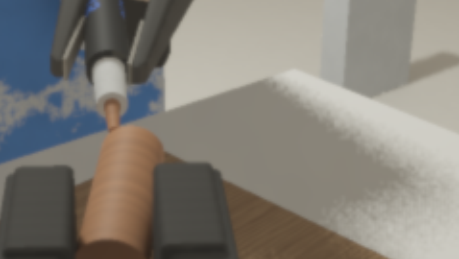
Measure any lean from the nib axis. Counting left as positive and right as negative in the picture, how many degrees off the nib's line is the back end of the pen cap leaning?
10°
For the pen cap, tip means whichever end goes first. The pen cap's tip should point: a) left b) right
a
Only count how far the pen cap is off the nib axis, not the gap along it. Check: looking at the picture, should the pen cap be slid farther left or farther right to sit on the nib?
Farther left
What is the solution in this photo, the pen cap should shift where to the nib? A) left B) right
A
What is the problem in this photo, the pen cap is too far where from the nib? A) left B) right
B
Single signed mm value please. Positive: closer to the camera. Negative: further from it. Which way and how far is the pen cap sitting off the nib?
2
